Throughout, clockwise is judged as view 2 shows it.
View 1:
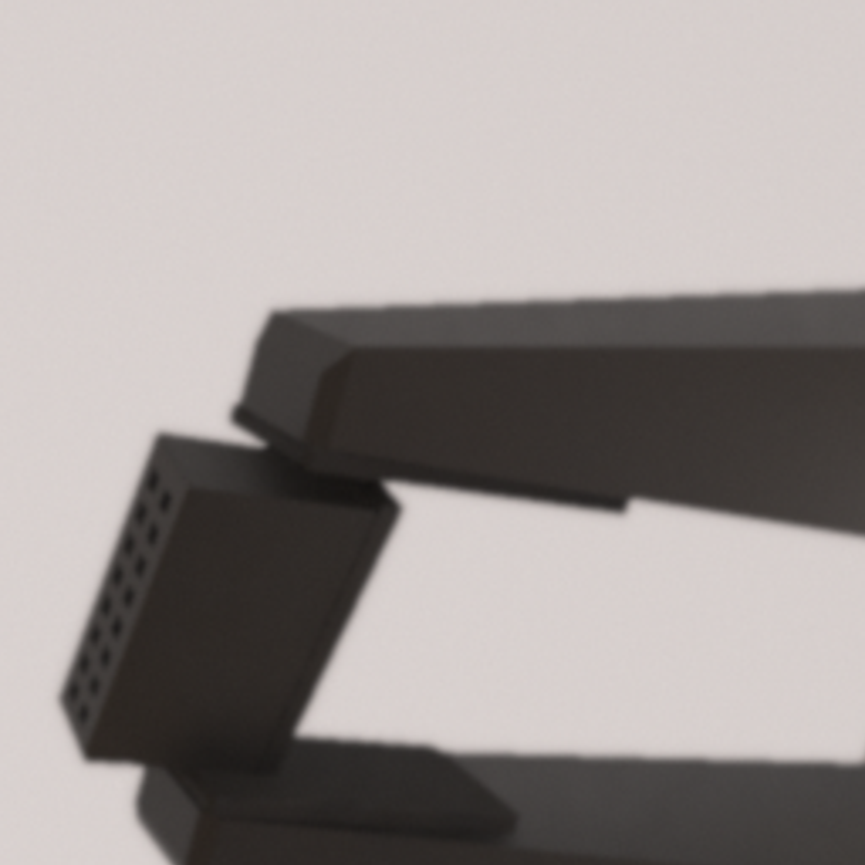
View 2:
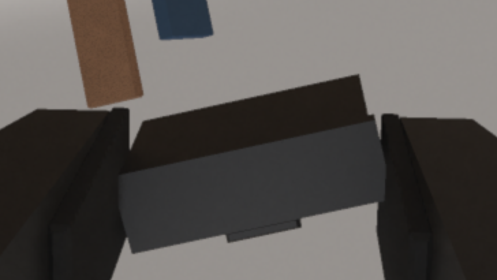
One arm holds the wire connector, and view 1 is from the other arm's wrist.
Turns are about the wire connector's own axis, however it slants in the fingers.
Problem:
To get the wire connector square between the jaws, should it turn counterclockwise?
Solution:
No

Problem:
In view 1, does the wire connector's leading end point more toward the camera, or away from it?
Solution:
Toward

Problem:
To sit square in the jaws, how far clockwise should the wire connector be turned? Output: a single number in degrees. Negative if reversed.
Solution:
14
